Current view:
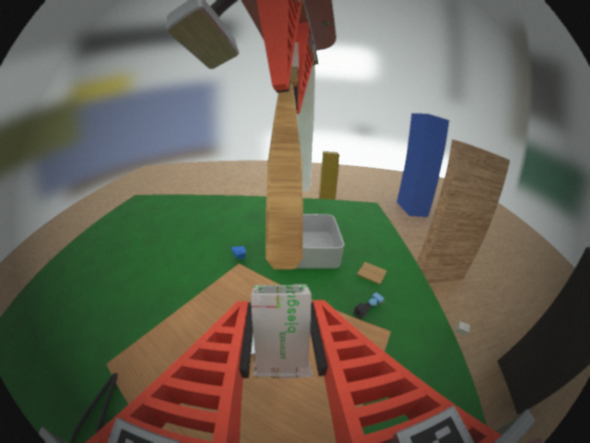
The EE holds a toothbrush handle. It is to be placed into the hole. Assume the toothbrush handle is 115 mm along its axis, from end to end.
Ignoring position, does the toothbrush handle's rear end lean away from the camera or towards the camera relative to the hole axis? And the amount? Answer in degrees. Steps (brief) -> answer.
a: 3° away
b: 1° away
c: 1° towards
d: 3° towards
If it were straight, the toothbrush handle would be seen about 78° from end-on
It's seen about 81° from end-on
Its rear end leans 81 - 78 = 3° away from the camera, so its leading end points towards the camera
So: a

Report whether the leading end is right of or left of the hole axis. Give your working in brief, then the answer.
Leading end at x=284, y=268, hole at x=280, y=289
Gap along the axis ≈ 6.6 mm
Pushed straight in, it lands at x=284, y=283
Its miss has a component of 4.0 px right
Scale that way ≈ 2.54 px/mm
Offset = 4.0 / 2.54 = 1.6 mm
So: Right

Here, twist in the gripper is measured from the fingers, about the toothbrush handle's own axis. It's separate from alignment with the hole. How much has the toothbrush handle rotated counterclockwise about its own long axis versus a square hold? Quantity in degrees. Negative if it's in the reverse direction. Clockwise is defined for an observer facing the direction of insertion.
22

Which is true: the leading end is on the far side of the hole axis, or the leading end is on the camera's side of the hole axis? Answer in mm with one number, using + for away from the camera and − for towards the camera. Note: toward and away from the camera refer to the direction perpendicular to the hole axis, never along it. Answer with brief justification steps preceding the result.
Leading end at x=284, y=268, hole at x=280, y=289
Gap along the axis ≈ 6.6 mm
Pushed straight in, it lands at x=284, y=283
Its miss has a component of 5.8 px away from the camera
Scale that way ≈ 0.74 px/mm
Offset = 5.8 / 0.74 = 7.8 mm
So: 7.8

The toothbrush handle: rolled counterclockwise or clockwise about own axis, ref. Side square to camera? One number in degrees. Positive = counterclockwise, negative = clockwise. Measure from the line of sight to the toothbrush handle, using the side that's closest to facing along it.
6

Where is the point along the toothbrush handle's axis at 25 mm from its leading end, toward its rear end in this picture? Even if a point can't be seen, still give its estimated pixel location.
x=284, y=207

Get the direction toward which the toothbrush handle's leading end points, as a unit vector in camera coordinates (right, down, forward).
[0.00, 1.00, -0.07]

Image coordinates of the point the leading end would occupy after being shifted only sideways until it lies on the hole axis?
x=280, y=272

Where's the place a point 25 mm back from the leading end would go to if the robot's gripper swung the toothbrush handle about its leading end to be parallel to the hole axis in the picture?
x=284, y=206
